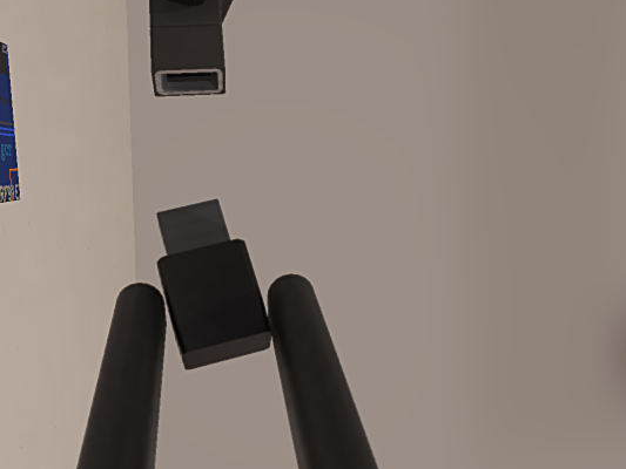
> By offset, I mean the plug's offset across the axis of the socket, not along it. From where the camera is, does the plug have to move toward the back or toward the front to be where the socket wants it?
back
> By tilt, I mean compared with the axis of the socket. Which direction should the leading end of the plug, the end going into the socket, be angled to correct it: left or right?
right
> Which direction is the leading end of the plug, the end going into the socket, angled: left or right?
left
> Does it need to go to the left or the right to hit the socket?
right
